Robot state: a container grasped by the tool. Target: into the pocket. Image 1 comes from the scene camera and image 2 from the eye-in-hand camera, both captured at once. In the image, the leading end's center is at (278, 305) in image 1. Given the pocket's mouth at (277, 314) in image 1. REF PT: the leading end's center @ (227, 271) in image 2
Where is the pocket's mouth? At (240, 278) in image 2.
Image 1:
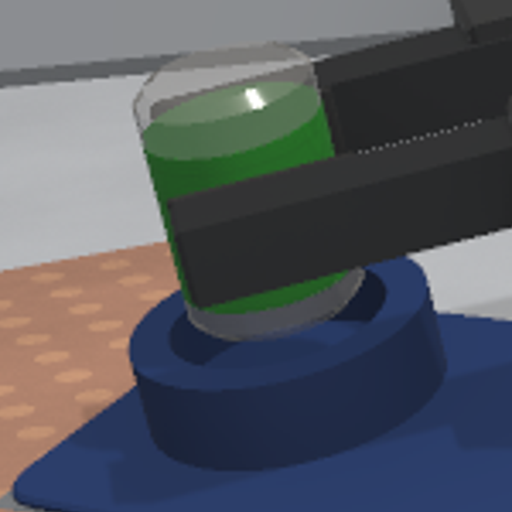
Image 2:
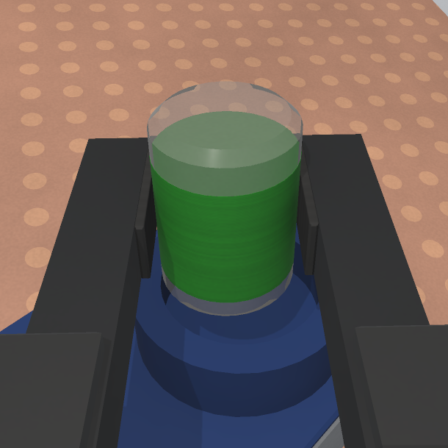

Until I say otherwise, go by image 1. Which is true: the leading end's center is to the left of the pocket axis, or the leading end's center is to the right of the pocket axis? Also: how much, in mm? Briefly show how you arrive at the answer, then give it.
Leading end at (278, 305), pocket at (277, 314)
Gap along the axis ≈ 2.6 mm
Pushed straight in, it lands at (282, 320)
Its miss has a component of 3.6 px to the right
Scale that way ≈ 6.93 px/mm
Offset = 3.6 / 6.93 = 0.5 mm
Final answer: right, 0.5 mm
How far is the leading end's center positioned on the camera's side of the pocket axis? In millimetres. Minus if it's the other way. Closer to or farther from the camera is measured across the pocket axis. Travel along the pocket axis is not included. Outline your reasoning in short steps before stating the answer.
Image 1: leading end at (278, 305), pocket at (277, 314)
Image 2: leading end at (227, 271), pocket at (240, 278)
Let g be the gap along the axis, d the offset away from image 1's camera, and s the offset to the right in image 1
s ≈ 0.5 mm
In image 1 it looks 1.2 mm out along the axis: 0.91 g + 0.41 d = 1.2
In image 2 it looks -2.7 mm across the axis (right is positive): 1.0 d + 0.03 s = -2.7
Solving: g = 2.5 mm, d = -2.7 mm
Final answer: +2.7
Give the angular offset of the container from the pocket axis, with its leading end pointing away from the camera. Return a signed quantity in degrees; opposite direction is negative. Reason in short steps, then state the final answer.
Leading end at (278, 305)
30 mm back along its center line: (230, 116)
If it were straight, that would be at (230, 116)
The difference has a component of 0.0 px nearer to the camera
At about 2.52 px/mm, that's 0.0 / 2.52 = 0.0 mm
Its rear end leans asin(0.0 / 30) = 0° that way
Final answer: 0
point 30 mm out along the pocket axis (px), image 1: (228, 126)
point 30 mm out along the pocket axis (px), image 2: (241, 156)
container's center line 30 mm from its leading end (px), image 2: (225, 146)
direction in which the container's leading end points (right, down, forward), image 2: [0.01, 0.81, 0.58]
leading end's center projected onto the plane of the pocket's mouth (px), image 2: (227, 280)
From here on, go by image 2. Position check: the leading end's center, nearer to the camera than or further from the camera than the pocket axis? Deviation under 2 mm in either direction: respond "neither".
neither
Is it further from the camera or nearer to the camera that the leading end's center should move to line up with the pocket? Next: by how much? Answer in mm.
further, 0.6 mm
